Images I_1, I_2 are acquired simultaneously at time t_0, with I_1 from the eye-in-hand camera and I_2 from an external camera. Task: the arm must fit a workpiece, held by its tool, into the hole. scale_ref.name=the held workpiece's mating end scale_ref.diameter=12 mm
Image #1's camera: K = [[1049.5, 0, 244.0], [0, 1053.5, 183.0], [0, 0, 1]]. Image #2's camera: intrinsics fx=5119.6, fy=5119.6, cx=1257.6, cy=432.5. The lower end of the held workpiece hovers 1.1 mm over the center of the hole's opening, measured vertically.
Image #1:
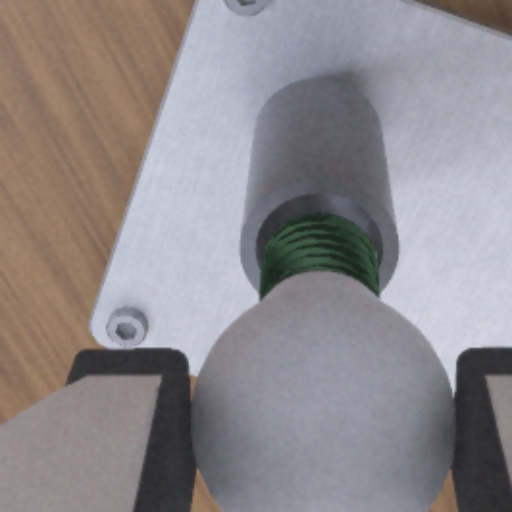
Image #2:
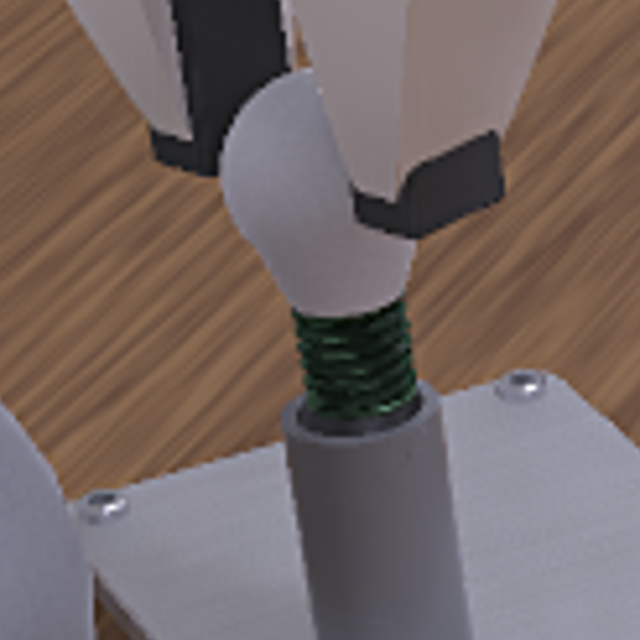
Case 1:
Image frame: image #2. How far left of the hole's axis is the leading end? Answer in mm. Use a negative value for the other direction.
0
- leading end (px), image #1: (318, 260)
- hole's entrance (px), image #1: (318, 250)
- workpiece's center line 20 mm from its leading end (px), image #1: (321, 379)
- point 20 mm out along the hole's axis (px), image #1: (320, 365)
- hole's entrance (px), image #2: (360, 409)
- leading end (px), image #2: (362, 397)
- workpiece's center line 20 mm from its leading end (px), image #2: (336, 221)
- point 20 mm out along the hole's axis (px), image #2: (333, 233)
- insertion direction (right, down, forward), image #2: [0.06, 0.89, 0.44]
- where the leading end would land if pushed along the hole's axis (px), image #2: (364, 406)
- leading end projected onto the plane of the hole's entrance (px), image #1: (318, 255)
